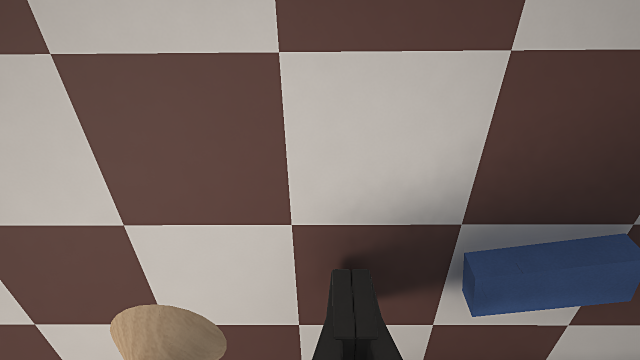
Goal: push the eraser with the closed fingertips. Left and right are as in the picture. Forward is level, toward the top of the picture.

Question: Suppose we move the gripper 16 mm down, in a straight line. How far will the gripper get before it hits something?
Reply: About 6 mm

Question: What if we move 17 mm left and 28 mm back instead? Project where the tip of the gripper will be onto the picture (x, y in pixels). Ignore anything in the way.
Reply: (306, 332)
